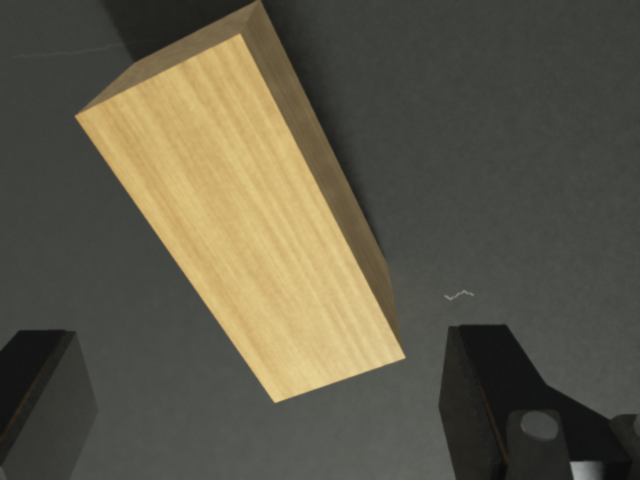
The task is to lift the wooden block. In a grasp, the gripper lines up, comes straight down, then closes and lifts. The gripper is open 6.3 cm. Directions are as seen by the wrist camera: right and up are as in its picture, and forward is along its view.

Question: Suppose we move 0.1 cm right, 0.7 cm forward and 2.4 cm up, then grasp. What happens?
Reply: It's held firmly, and lifts cleanly.

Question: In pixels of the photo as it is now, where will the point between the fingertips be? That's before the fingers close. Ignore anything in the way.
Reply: (273, 235)

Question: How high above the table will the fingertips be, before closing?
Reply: 2.5 cm

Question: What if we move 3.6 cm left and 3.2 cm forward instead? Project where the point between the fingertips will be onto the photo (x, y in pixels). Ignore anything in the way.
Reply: (125, 338)

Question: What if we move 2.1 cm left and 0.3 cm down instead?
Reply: (149, 385)

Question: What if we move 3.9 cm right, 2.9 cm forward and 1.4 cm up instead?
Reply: (447, 281)
